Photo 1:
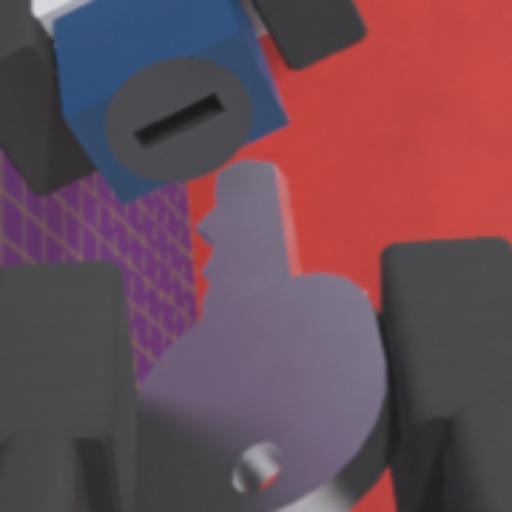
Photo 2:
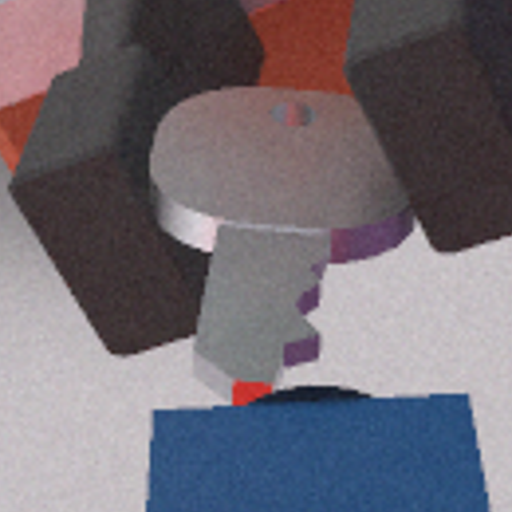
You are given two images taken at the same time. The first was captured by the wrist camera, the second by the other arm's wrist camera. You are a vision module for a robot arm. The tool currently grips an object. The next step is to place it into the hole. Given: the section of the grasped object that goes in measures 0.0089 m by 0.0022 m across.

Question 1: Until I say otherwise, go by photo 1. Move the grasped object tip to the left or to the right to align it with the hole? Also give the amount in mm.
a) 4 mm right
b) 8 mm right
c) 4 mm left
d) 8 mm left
c
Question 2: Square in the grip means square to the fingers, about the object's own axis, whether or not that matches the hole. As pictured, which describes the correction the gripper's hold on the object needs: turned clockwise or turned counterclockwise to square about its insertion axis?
It needs to be turned clockwise.
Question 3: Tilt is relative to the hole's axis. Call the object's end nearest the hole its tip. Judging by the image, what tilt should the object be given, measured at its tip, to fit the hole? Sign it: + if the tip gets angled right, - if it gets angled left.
-6°
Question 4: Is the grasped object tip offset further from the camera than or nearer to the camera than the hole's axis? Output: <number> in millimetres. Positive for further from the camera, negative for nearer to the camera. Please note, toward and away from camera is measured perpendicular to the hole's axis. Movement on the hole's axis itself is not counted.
0
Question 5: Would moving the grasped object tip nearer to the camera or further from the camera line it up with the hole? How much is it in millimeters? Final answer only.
0 mm
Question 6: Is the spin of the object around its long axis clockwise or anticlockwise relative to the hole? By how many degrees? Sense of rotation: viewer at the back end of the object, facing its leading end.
anticlockwise, 6°
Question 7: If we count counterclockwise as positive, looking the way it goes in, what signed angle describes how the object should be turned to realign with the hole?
-6°
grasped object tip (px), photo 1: (235, 173)
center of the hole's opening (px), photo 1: (179, 121)
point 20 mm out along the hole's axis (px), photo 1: (210, 246)
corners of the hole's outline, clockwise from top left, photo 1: (132, 132), (215, 92), (225, 110), (143, 150)
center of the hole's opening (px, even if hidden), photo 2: (315, 483)
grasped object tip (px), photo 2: (252, 395)
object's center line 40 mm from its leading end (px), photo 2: (295, 110)
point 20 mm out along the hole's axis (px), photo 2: (304, 312)
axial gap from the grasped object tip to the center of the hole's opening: 11 mm
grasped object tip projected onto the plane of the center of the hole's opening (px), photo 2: (253, 496)
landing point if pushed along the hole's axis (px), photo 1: (216, 109)
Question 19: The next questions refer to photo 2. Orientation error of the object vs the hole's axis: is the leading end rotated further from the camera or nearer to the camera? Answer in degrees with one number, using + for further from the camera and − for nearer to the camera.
2
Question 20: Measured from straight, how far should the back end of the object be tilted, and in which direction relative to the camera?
2°, away from the camera
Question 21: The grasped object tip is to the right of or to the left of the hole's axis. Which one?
left
